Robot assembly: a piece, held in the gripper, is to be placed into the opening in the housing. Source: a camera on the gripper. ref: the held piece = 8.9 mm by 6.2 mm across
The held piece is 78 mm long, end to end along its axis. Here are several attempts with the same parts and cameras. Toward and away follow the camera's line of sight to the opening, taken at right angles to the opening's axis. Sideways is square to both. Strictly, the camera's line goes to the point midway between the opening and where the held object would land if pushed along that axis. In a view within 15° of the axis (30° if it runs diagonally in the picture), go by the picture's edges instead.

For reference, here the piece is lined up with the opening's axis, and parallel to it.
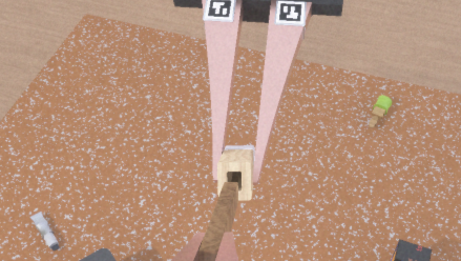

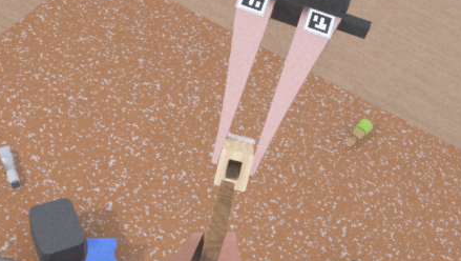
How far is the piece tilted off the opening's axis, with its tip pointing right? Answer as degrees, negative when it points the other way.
0.0
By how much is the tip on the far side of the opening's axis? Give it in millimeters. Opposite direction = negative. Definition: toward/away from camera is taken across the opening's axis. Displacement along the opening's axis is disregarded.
3
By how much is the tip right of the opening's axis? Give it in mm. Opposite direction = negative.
-2
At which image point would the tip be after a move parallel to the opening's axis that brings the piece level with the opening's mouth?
(228, 176)

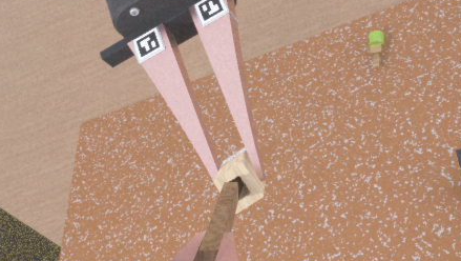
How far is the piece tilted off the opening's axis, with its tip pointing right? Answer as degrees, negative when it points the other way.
-0.5
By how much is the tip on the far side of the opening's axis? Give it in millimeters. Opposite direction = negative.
1
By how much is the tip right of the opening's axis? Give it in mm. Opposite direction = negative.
-3
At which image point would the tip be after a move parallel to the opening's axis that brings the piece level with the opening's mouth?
(231, 189)

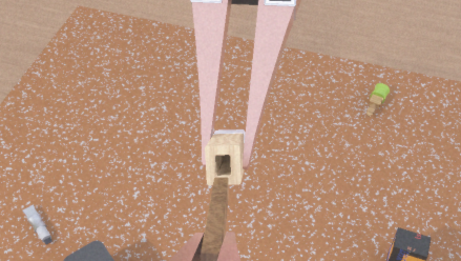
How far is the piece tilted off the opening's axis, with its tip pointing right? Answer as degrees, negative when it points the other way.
-3.9
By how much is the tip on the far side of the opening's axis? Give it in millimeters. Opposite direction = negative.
7
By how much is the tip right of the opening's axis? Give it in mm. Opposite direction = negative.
3
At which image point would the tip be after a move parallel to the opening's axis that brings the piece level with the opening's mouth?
(223, 181)

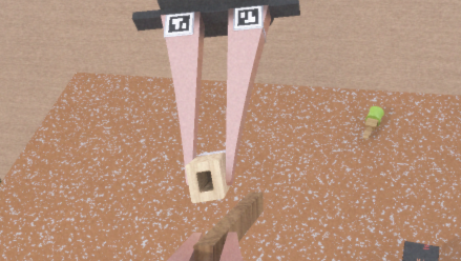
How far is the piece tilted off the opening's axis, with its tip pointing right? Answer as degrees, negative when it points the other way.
8.4
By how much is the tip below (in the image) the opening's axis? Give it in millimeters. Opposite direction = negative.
6
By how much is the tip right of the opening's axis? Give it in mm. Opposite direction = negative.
24
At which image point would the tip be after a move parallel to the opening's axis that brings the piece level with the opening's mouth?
(257, 195)
